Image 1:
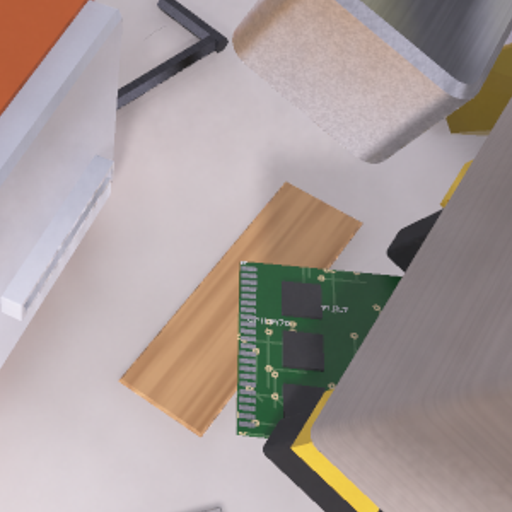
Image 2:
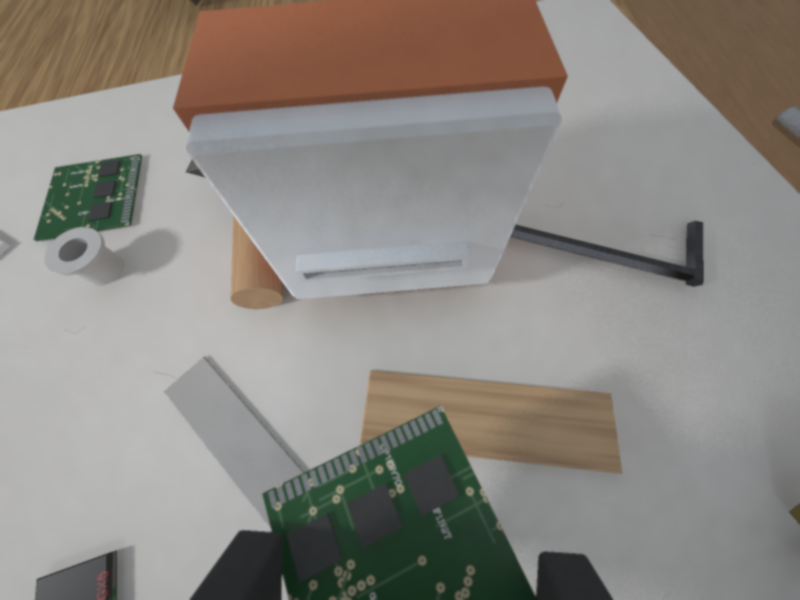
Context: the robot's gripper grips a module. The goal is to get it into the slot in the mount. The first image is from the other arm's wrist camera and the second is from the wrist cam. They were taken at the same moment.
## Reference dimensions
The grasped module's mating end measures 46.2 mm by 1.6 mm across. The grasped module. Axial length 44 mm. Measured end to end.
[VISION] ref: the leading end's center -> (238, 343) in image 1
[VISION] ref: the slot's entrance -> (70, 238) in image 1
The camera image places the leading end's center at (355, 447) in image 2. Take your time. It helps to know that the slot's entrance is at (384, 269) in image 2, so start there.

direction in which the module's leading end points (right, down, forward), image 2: [-0.42, -0.81, 0.40]
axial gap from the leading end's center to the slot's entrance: 49.0 mm
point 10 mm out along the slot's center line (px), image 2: (386, 299)
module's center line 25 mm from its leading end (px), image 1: (348, 354)
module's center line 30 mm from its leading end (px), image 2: (408, 590)
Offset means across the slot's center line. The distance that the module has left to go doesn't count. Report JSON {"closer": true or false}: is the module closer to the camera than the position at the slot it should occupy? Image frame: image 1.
{"closer": true}
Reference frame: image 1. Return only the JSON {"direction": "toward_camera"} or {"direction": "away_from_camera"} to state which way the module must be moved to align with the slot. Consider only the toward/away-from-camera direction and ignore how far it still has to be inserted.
{"direction": "away_from_camera"}
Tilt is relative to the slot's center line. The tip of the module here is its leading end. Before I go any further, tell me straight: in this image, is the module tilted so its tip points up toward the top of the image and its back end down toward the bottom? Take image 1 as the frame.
No
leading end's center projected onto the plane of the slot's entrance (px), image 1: (52, 262)
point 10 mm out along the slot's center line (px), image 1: (105, 253)
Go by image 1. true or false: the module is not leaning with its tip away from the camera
true
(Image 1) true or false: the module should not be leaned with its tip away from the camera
false
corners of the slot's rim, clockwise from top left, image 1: (111, 168), (111, 178), (24, 313), (24, 304)
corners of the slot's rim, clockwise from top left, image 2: (302, 273), (464, 259), (462, 266), (306, 279)
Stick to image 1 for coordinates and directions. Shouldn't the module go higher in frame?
Yes
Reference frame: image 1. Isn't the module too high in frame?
No
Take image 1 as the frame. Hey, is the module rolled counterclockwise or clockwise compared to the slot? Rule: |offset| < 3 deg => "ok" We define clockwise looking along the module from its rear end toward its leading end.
ok
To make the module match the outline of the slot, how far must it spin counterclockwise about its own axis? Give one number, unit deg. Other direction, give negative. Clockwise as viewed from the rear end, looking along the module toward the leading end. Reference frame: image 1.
0
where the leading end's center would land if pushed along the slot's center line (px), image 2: (351, 270)
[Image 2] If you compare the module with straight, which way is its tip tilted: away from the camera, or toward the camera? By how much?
Away from the camera, 3 degrees
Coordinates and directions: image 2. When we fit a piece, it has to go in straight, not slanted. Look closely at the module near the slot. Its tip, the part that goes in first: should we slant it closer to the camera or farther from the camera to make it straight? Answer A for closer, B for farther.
A
